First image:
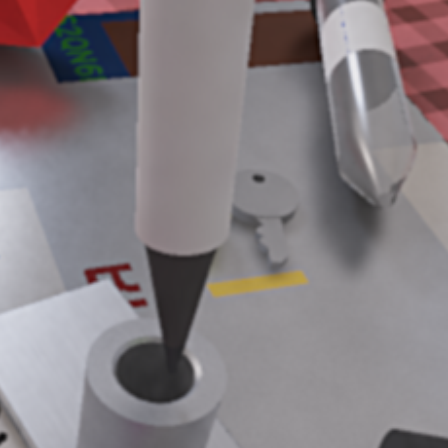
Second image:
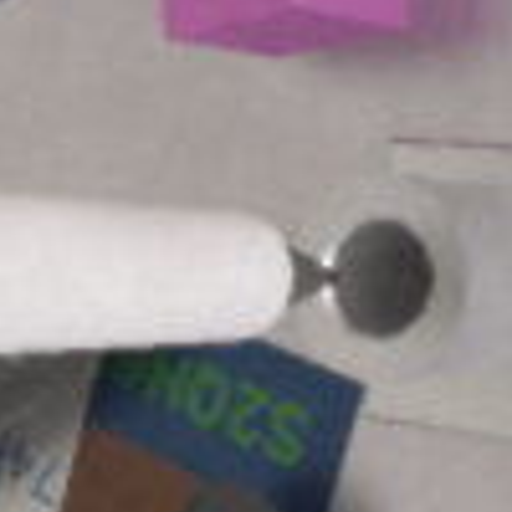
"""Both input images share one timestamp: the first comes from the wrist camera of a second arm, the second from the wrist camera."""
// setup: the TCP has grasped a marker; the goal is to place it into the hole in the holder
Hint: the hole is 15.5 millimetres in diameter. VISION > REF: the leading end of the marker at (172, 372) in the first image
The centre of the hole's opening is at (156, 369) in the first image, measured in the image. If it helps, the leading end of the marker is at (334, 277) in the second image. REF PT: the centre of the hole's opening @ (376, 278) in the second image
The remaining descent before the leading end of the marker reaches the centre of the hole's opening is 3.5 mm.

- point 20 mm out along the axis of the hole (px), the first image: (173, 293)
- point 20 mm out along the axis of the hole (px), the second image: (290, 277)
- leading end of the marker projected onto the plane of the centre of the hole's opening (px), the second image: (348, 277)
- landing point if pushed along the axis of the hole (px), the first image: (169, 384)
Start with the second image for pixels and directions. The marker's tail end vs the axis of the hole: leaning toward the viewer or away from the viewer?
toward
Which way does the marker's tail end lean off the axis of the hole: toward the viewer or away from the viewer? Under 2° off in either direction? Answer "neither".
toward
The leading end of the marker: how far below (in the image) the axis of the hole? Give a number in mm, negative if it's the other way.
-0.1
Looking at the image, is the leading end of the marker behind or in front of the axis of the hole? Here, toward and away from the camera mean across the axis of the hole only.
behind
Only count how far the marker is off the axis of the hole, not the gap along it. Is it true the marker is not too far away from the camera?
No
